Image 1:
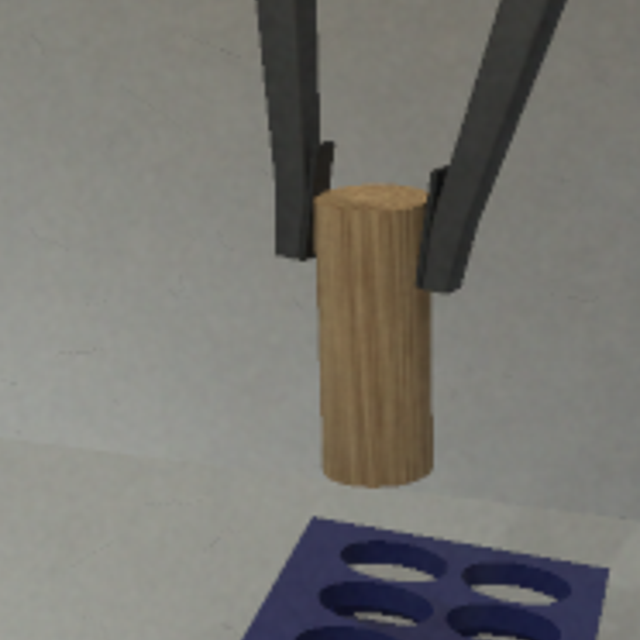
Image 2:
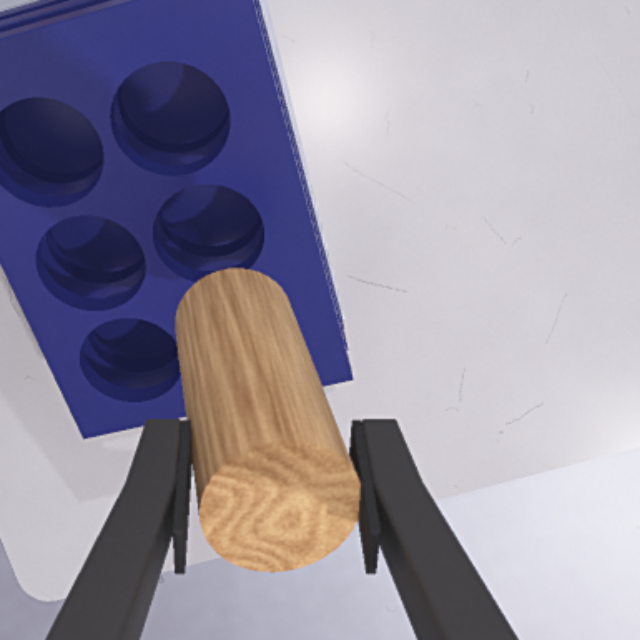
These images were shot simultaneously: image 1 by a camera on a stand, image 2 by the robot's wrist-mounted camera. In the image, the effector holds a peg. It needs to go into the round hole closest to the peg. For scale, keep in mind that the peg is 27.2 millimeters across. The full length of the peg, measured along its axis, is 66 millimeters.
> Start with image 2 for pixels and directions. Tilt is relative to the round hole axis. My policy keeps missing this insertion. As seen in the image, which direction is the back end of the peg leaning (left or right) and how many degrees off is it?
Right, 6.9 degrees

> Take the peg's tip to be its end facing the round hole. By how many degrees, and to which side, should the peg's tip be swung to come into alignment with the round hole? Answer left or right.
6.9 degrees, right

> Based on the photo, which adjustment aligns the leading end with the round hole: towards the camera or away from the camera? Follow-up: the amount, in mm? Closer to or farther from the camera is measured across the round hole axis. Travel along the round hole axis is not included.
5.3 mm towards

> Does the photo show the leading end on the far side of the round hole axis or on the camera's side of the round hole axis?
far side

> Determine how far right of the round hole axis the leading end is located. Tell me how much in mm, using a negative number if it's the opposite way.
7.0

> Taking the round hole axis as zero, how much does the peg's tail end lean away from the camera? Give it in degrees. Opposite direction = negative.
-5.7

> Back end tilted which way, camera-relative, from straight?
Toward the camera.

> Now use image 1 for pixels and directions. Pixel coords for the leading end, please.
(377, 468)

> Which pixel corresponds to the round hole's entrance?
(375, 603)

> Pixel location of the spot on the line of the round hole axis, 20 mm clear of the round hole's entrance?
(386, 527)

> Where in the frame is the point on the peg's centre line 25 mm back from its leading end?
(375, 370)

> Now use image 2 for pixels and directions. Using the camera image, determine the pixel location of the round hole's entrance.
(208, 235)

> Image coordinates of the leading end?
(233, 322)

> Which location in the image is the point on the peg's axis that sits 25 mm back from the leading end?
(248, 378)

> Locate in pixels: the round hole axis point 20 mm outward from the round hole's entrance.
(206, 274)

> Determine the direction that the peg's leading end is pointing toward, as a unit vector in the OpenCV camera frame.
[-0.12, -0.43, 0.90]

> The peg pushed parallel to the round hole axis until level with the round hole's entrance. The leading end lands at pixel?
(234, 254)

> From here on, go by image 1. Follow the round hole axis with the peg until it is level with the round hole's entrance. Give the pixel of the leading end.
(360, 589)
